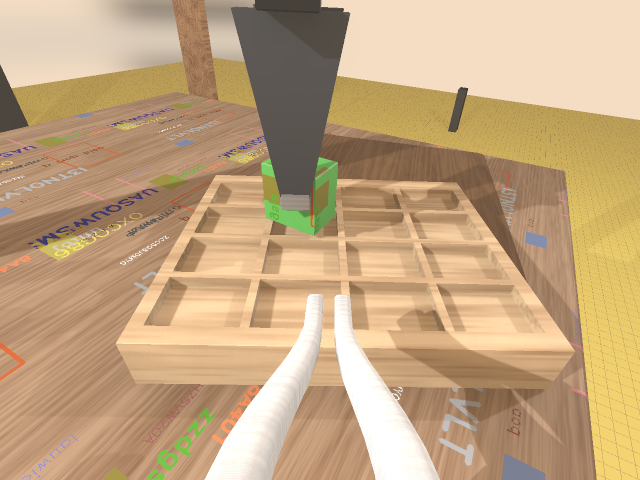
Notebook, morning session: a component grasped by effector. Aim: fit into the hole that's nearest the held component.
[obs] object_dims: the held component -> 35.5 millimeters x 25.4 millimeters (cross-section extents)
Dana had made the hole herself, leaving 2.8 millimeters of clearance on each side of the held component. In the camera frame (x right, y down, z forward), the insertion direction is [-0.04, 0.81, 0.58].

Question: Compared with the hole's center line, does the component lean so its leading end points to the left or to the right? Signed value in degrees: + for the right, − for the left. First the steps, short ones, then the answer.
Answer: Leading end at [300, 217]
10 mm back along its center line: [300, 204]
If it were straight, that would be at [300, 204]
The difference has a component of 0.0 px to the right
At about 1.63 px/mm, that's 0.0 / 1.63 = 0.0 mm
Its upper end leans asin(0.0 / 10) = 0° that way
So: 0
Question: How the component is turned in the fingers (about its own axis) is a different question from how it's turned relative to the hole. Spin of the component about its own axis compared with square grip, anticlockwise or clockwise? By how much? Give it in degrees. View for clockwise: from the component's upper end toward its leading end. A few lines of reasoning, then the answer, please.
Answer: Across its leading end, its midline runs from [278, 209] to [323, 226]
Square in the fingers, that would run from [273, 216] to [327, 218]
So it's rolled about 30° clockwise
So: 30 degrees clockwise
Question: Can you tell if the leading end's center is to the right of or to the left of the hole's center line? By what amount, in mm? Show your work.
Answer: Leading end at [300, 217], hole at [305, 221]
Gap along the axis ≈ 3.0 mm
Pushed straight in, it lands at [300, 221]
Its miss has a component of 4.7 px to the left
Scale that way ≈ 1.57 px/mm
Offset = 4.7 / 1.57 = 3.0 mm
So: 3.0 mm left
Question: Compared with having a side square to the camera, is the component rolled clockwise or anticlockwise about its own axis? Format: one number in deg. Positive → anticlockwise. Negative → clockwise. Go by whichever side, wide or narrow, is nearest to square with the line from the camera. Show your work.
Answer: Across its leading end, its midline runs from [278, 209] to [323, 226]
Square to the camera, that would run from [273, 217] to [327, 217]
So it's rolled about 33° clockwise
So: -33
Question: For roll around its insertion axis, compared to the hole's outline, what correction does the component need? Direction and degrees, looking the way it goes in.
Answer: Counterclockwise 30°
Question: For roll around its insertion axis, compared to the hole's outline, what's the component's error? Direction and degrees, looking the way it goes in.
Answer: Clockwise 30°
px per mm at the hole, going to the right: 1.6
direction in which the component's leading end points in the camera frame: [-0.04, 0.79, 0.61]
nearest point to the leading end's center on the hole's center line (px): [305, 217]
